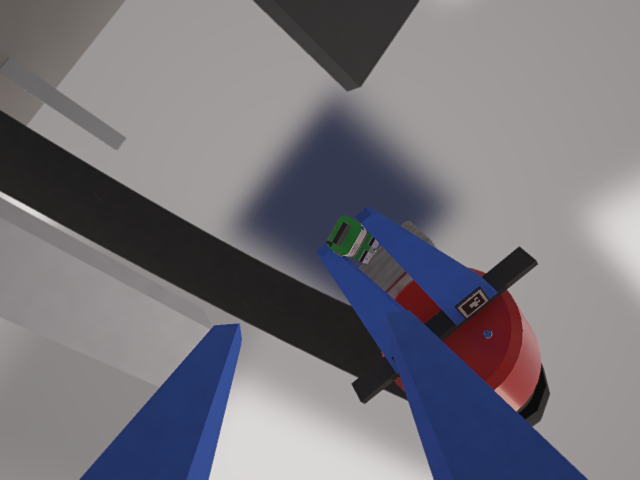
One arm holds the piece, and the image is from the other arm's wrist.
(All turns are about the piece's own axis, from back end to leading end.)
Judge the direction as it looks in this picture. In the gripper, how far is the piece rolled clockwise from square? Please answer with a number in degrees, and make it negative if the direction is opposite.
-19.7
